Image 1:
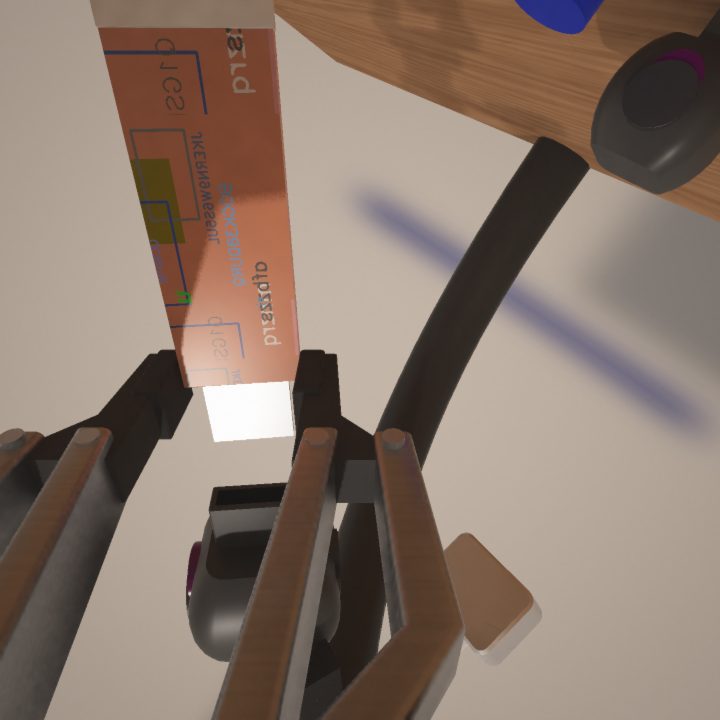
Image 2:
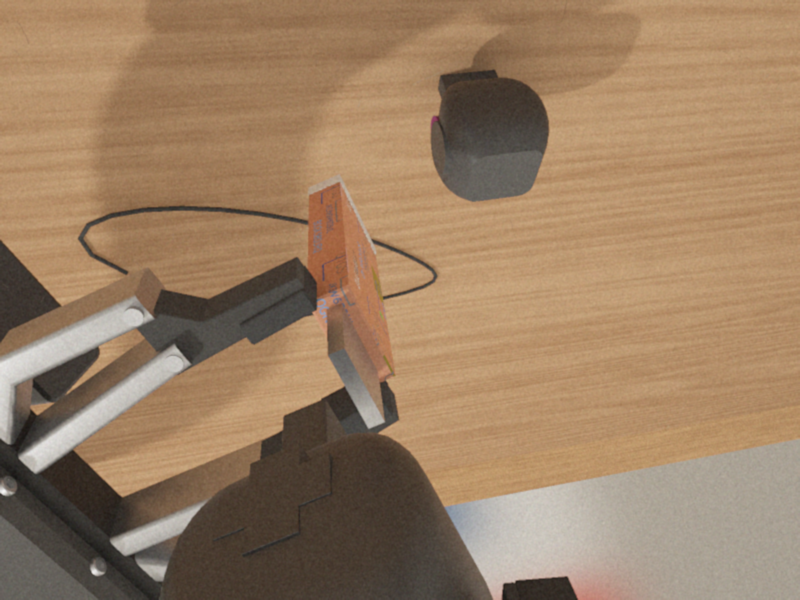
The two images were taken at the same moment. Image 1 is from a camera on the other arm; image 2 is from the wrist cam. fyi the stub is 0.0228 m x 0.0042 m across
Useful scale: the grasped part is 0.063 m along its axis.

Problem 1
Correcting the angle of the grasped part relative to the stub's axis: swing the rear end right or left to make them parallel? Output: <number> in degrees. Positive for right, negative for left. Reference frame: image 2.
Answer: 0
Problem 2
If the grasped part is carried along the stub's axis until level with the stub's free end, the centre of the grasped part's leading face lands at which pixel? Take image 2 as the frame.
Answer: (332, 402)
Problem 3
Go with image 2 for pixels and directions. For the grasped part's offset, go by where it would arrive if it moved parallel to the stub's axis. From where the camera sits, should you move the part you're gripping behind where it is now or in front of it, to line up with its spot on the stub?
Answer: In front
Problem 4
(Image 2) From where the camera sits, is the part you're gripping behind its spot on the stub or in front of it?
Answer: Behind
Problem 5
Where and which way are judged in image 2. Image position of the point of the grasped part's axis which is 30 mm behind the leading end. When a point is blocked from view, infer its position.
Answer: (338, 566)
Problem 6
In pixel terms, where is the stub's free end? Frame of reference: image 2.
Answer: (357, 389)
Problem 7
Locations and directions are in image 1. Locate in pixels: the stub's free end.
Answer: (254, 433)
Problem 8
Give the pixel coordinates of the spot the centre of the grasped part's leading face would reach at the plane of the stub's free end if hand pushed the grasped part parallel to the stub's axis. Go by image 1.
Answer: (250, 449)
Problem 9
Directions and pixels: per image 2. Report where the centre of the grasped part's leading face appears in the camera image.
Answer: (333, 454)
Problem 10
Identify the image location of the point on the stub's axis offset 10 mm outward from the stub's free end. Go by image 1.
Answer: (258, 458)
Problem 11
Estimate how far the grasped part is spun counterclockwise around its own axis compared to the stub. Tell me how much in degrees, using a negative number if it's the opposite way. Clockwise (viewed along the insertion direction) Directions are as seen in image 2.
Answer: 1
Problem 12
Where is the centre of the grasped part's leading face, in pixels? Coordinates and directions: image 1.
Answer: (258, 495)
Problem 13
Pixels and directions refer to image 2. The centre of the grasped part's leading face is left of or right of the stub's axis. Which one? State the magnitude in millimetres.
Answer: Left, 6 mm
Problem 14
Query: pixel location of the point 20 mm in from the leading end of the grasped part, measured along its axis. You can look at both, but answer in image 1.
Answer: (263, 537)
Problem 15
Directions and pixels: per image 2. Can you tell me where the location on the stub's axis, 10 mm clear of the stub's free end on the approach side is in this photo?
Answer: (359, 415)
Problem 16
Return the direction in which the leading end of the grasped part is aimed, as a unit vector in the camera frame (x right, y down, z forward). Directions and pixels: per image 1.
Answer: [0.02, -0.85, -0.53]
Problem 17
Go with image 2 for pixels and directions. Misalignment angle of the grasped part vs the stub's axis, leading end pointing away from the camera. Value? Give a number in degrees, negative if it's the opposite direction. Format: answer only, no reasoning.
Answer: -1
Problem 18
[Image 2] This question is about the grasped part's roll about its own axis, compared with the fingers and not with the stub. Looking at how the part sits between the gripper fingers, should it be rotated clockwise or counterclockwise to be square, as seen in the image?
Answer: Clockwise
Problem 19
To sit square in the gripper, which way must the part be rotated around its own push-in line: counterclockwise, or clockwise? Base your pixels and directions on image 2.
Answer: It must be rotated clockwise, by 23 degrees.
